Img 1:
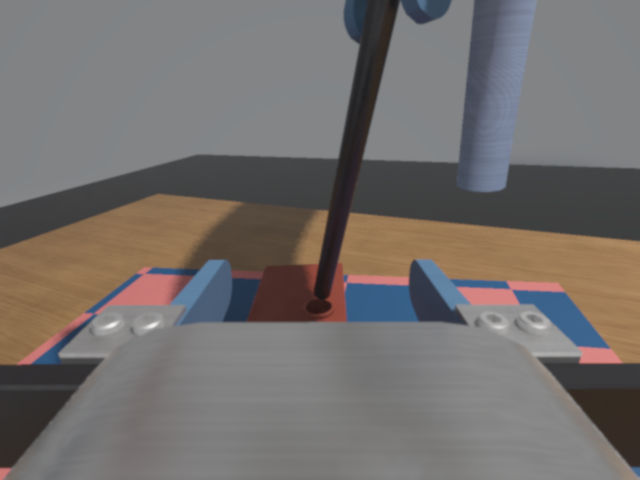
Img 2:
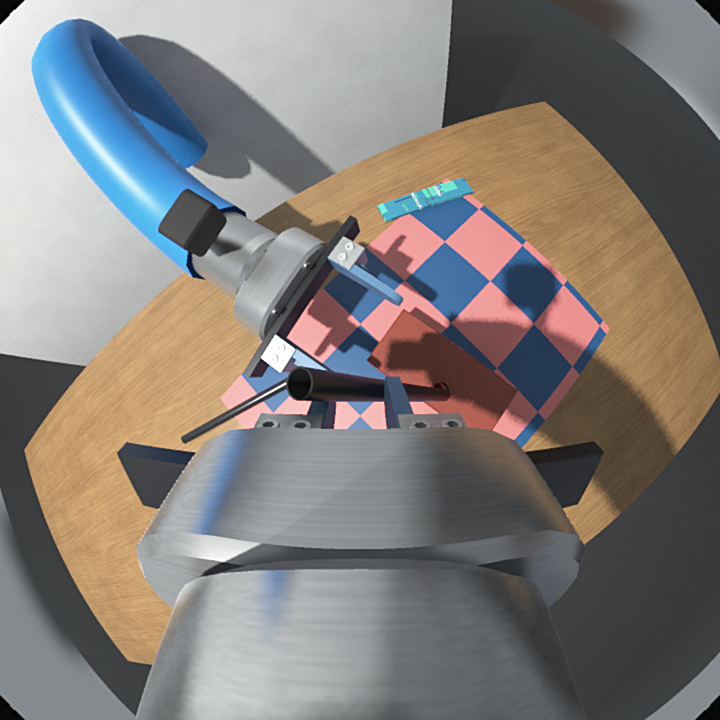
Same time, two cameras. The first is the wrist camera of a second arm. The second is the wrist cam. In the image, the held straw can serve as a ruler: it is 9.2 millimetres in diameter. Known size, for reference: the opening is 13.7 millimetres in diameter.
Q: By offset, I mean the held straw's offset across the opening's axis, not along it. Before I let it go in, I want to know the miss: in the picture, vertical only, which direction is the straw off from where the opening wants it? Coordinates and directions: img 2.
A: Down
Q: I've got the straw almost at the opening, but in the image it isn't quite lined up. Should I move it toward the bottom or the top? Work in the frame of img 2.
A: top
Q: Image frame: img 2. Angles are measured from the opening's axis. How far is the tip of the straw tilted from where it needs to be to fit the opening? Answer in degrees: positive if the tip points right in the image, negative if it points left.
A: +21°
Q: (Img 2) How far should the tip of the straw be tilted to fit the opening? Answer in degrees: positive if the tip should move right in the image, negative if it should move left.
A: -21°
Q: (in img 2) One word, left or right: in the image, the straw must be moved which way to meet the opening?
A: left
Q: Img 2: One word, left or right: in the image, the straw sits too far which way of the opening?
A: right
